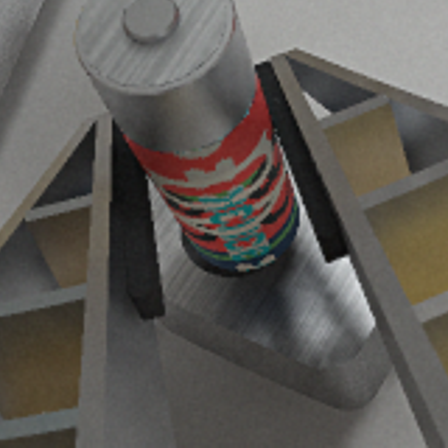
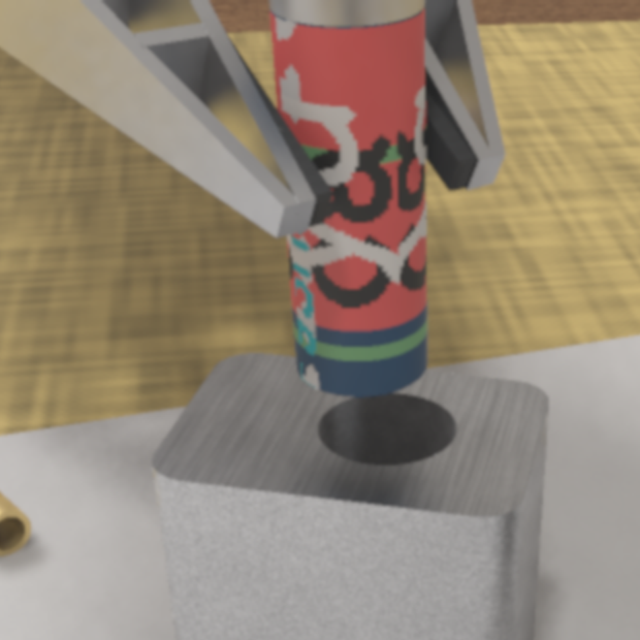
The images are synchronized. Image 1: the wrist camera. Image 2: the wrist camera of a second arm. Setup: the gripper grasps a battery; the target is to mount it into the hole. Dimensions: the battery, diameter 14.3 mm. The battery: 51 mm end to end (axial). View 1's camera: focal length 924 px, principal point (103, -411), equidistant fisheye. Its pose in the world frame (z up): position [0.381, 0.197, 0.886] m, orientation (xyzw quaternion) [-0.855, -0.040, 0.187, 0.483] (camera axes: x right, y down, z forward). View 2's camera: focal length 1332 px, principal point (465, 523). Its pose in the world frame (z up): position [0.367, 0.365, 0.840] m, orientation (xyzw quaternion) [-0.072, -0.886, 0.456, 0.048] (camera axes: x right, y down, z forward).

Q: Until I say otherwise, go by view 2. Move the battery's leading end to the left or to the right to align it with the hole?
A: Right
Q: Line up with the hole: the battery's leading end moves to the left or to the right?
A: Right
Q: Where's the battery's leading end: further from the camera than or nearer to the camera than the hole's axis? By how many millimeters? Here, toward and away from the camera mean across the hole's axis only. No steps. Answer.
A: 1.4 mm further
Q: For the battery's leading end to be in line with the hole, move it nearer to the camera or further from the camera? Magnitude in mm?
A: 1.4 mm nearer
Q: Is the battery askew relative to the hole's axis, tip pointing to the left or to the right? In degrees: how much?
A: 1° right
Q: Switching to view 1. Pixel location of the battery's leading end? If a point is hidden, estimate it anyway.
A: (244, 221)
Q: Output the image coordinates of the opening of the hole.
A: (237, 225)
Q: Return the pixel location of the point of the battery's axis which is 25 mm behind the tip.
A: (207, 143)
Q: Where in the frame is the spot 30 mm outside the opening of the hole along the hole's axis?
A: (189, 136)
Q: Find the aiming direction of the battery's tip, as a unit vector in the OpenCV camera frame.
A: [0.27, 0.84, 0.47]
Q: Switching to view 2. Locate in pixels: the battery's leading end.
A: (362, 366)
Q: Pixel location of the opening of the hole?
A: (387, 427)
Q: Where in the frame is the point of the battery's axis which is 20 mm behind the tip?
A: (354, 191)
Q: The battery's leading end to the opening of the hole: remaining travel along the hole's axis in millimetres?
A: 7.0 mm
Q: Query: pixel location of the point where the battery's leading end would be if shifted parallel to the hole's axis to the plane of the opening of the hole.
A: (363, 421)
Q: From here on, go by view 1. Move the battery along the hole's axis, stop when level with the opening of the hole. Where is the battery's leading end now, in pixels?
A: (252, 237)
